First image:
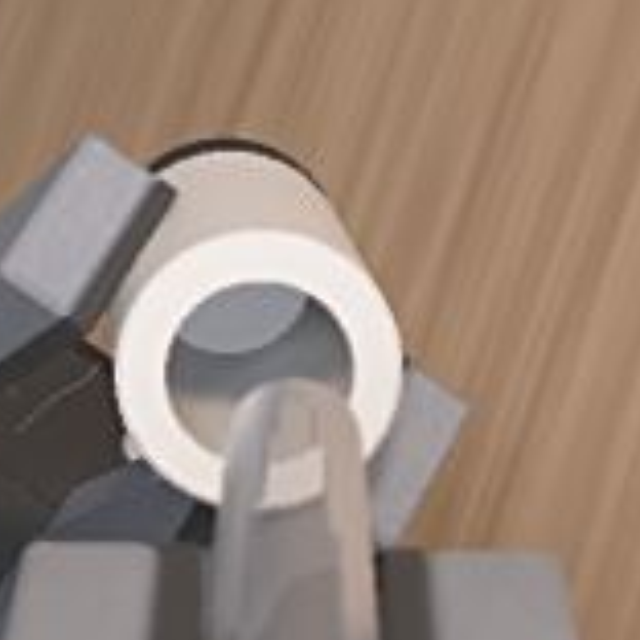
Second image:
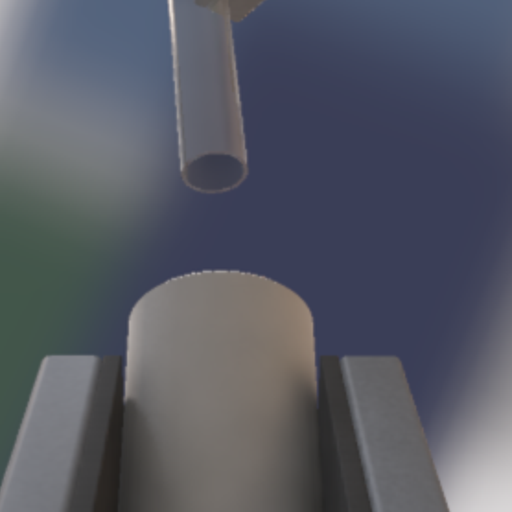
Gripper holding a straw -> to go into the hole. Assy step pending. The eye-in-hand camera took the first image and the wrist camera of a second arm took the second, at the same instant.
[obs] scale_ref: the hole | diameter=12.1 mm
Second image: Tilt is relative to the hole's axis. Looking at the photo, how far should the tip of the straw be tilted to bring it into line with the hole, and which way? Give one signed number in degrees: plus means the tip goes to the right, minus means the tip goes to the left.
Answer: -4.3°
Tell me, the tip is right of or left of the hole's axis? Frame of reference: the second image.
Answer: Left
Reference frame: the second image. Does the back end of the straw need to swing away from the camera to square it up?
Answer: Yes
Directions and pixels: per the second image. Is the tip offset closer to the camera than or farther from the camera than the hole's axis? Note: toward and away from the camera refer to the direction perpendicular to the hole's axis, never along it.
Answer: Farther
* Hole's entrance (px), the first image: x=259, y=373
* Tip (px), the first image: x=294, y=444
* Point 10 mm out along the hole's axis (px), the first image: x=272, y=415
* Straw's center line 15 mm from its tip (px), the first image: x=292, y=527
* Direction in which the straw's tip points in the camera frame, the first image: [0.04, -0.21, 0.98]
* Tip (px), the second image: x=214, y=172
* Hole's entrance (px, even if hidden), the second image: x=220, y=324
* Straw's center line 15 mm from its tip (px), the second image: x=205, y=75
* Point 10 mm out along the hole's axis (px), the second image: x=220, y=245
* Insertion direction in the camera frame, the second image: [-0.01, 0.77, -0.64]
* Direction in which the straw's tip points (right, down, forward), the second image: [0.07, 0.80, -0.60]
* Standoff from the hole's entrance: 21.5 mm
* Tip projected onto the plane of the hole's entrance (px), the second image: x=214, y=331
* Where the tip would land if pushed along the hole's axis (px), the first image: x=263, y=350
